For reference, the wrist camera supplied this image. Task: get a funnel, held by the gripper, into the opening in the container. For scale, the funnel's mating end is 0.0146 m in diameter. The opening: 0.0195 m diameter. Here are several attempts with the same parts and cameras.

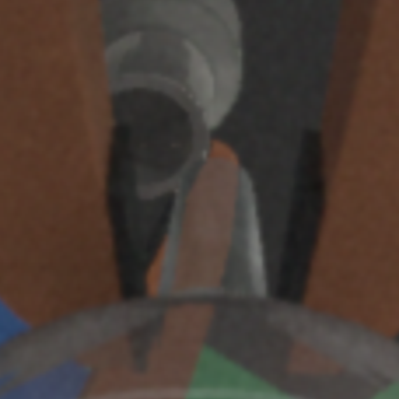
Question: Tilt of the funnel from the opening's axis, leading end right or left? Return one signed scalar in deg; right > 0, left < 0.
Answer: 0.0
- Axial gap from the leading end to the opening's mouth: 2.18 cm

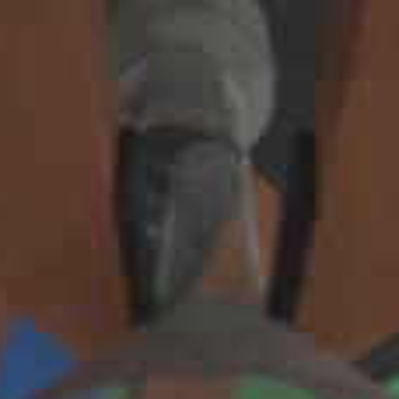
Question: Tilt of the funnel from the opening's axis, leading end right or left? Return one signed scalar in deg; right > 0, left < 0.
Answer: -1.1
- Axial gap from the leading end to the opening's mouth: 0.50 cm

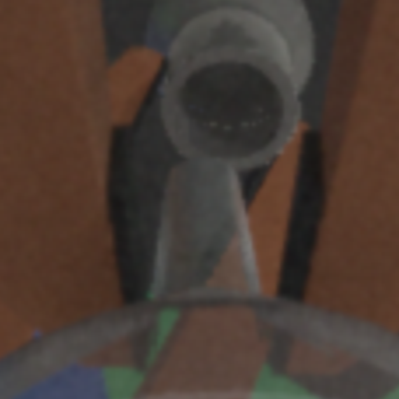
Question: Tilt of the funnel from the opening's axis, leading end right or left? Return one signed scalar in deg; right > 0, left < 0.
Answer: -2.3
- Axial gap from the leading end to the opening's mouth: 2.49 cm
